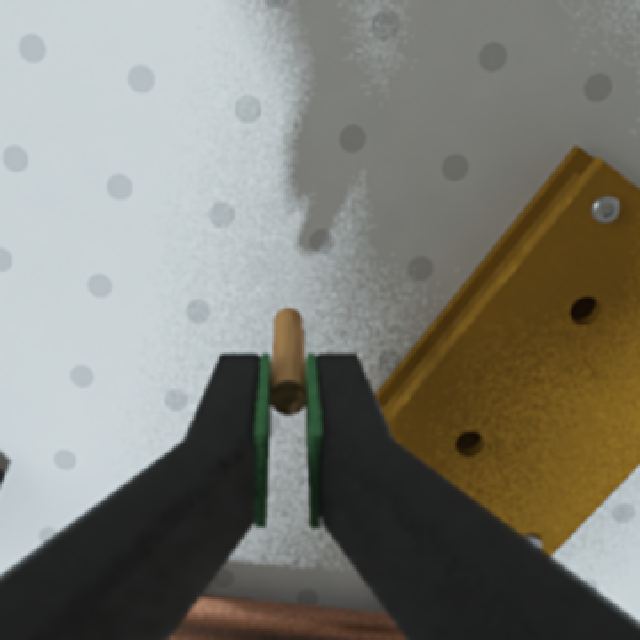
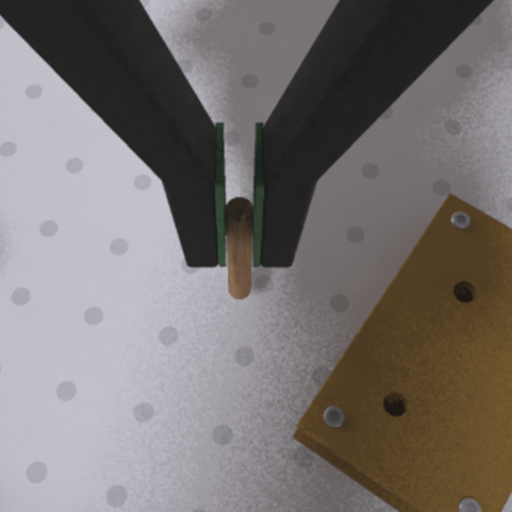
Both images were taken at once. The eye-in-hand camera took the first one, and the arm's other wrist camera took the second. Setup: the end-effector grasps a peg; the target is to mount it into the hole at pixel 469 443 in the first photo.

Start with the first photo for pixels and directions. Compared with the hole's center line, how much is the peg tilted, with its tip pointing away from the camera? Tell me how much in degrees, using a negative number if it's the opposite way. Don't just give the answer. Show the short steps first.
Tip at (288, 322)
30 mm back along its center line: (288, 381)
If it were straight, that would be at (287, 391)
The difference has a component of 9.0 px nearer to the camera
At about 6.87 px/mm, that's 9.0 / 6.87 = 1.3 mm
Its tail end leans asin(1.3 / 30) = 2° that way, so its tip points further from the camera
Final answer: 2
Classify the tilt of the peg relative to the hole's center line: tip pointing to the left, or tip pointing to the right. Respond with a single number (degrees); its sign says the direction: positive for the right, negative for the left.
-1
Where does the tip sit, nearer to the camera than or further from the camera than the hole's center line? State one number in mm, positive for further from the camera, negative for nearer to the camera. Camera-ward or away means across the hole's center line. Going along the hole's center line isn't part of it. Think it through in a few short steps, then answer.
The first photo: tip at (288, 322), hole at (469, 443)
The second photo: tip at (239, 289), hole at (395, 404)
Let g be the gap along the axis, d the offset away from the first photo's camera, and s the offset to the right in the first photo
s ≈ -25.3 mm
In the first photo it looks -29.2 mm out along the axis: 0.46 g + 0.88 d + 0.14 s = -29.2
In the second photo it looks -3.1 mm out along the axis: 0.27 g - 0.52 d + 0.81 s = -3.1
Solving: g = 4.1 mm, d = -31.3 mm
Final answer: -31.3
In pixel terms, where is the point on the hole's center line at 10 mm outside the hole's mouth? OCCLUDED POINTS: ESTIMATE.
(479, 469)
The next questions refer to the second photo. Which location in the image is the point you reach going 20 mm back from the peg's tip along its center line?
(239, 249)
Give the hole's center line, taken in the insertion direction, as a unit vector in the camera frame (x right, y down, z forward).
[0.00, 0.42, 0.91]
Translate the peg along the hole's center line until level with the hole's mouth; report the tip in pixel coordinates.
(239, 295)
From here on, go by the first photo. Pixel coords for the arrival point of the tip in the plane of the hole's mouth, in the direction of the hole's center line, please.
(288, 314)
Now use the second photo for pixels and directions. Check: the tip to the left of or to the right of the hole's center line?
Left
